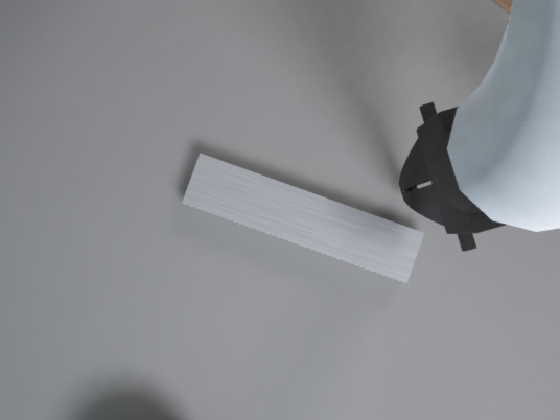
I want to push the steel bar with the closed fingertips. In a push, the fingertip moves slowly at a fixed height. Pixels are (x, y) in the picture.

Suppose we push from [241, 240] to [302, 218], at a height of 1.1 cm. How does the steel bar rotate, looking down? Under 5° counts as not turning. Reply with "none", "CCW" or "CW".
CW
